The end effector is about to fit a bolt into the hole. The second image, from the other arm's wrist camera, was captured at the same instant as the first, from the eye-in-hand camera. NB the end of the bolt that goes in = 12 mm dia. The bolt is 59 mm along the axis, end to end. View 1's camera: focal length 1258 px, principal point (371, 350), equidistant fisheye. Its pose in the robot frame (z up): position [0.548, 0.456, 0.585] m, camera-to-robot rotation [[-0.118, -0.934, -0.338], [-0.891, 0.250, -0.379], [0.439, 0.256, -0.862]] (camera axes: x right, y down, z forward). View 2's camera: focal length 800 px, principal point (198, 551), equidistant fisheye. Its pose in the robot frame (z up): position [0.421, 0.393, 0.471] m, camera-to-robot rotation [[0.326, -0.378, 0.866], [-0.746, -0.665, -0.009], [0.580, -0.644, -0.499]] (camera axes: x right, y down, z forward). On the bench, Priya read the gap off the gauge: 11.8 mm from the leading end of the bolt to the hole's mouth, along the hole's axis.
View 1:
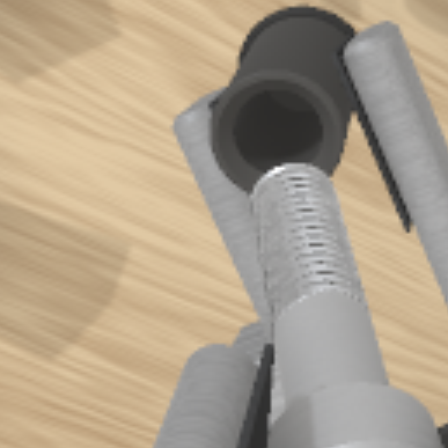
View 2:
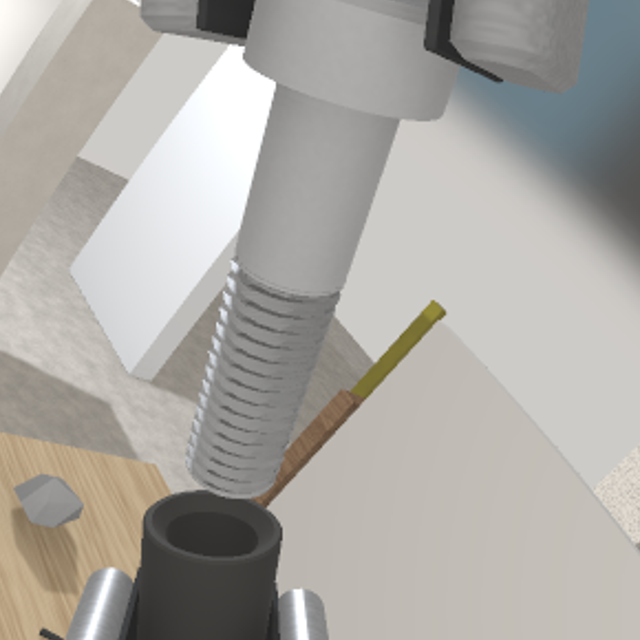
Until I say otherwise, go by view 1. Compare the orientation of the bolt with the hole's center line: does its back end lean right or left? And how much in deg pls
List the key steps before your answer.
Tip at (293, 198)
30 mm back along its center line: (324, 336)
If it were straight, that would be at (263, 293)
The difference has a component of 72.3 px right
At about 8.76 px/mm, that's 72.3 / 8.76 = 8.3 mm
Its back end leans asin(8.3 / 30) = 16° that way, so its tip points left
=> Right, 16°
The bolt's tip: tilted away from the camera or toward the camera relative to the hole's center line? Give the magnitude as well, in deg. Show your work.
Tip at (293, 198)
30 mm back along its center line: (324, 336)
If it were straight, that would be at (263, 293)
The difference has a component of 26.9 px away from the camera
At about 7.85 px/mm, that's 26.9 / 7.85 = 3.4 mm
Its back end leans asin(3.4 / 30) = 7° that way, so its tip points toward the camera
=> Toward, 7°
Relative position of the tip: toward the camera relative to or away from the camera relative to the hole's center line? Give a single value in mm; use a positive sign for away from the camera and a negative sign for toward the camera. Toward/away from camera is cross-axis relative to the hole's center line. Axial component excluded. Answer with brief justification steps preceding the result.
View 1: tip at (293, 198), hole at (276, 137)
View 2: tip at (230, 467), hole at (213, 523)
Let g be the gap along the axis, d the offset away from view 1's camera, and s the offset to the right in view 1
s ≈ 5.0 mm
In view 1 it looks 6.9 mm out along the axis: 0.33 g + 0.94 d - 0.04 s = 6.9
In view 2 it looks 7.1 mm out along the axis: 0.86 g - 0.37 d - 0.35 s = 7.1
Solving: g = 11.8 mm, d = 3.4 mm
=> 3.4
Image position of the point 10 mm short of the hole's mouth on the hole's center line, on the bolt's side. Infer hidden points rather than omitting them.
(267, 159)
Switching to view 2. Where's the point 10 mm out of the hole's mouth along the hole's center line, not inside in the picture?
(220, 458)
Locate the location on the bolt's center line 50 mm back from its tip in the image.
(346, 72)
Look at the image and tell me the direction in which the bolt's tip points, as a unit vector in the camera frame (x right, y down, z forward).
[-0.18, 0.64, 0.75]
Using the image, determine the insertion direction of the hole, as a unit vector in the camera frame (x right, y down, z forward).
[-0.08, 0.84, 0.54]
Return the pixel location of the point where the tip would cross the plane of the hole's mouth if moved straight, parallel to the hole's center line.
(221, 546)
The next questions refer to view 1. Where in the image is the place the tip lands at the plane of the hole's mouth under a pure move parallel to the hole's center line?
(302, 169)
